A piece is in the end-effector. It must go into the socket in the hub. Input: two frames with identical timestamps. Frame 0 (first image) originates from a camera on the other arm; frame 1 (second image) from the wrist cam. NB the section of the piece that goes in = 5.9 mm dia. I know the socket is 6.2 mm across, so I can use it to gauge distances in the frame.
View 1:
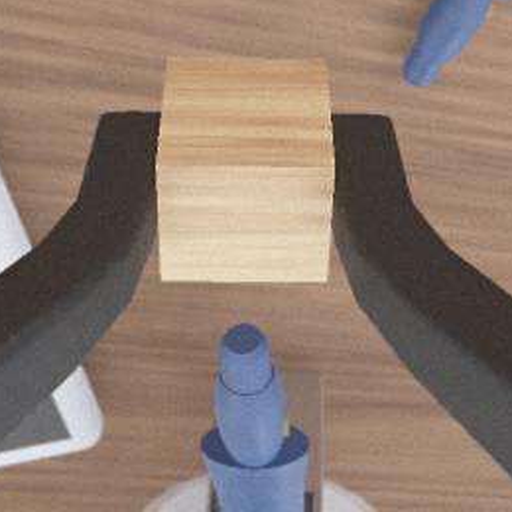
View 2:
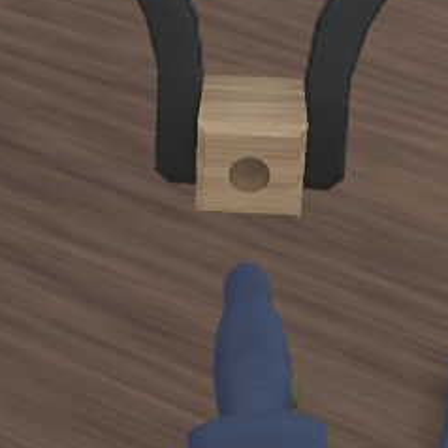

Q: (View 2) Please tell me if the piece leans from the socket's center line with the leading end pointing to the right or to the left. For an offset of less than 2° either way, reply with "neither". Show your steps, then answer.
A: Leading end at [246, 275]
20 mm back along its center line: [256, 422]
If it were straight, that would be at [241, 415]
The difference has a component of 15.2 px to the right
At about 10.04 px/mm, that's 15.2 / 10.04 = 1.5 mm
Its tail end leans asin(1.5 / 20) = 4° that way, so its leading end points to the left
So: left
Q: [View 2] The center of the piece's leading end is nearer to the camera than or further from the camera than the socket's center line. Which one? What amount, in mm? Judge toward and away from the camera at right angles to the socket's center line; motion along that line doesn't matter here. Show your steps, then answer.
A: View 2: leading end at [246, 275], socket at [249, 175]
View 1: leading end at [242, 338], socket at [243, 229]
Let g be the gap along the axis, d the offset away from view 2's camera, and s the offset to the right in view 2
s ≈ 0.0 mm
In view 2 it looks 12.2 mm out along the axis: 0.56 g + 0.83 d = 12.2
In view 1 it looks 12.1 mm out along the axis: 0.7 g - 0.71 d + 0.01 s = 12.1
Solving: g = 19.1 mm, d = 1.8 mm
So: further, 1.8 mm
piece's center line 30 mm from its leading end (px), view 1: [259, 481]
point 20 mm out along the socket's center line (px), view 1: [242, 356]
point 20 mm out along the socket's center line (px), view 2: [246, 268]
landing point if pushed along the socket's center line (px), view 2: [249, 185]
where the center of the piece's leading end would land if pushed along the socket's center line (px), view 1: [244, 216]
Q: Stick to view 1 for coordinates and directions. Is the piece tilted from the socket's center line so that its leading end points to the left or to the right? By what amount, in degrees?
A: left, 4°
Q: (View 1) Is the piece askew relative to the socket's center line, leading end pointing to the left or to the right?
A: left
